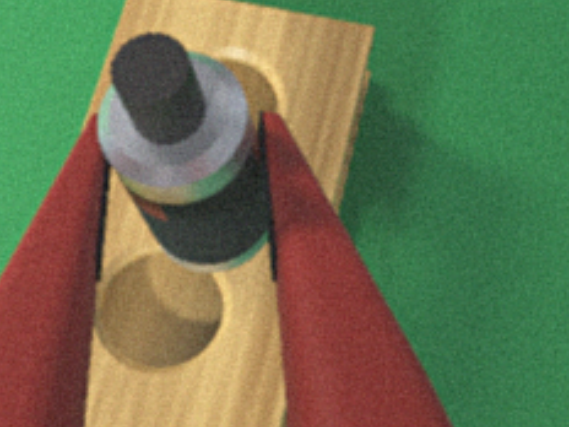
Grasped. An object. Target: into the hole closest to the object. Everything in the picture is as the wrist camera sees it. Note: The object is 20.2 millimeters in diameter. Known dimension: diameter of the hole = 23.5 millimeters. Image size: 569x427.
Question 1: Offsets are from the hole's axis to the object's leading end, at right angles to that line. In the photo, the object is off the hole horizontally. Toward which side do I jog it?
The left side

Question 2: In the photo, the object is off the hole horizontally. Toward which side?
The right side

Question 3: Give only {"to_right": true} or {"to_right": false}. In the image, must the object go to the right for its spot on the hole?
{"to_right": false}

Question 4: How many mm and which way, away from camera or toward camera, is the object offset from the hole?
2.5 mm toward the camera.

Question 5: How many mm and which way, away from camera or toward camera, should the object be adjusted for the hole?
2.5 mm away from the camera.

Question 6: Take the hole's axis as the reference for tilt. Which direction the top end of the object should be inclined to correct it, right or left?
It should be inclined to the right.

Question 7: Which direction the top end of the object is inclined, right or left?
It is inclined to the left.
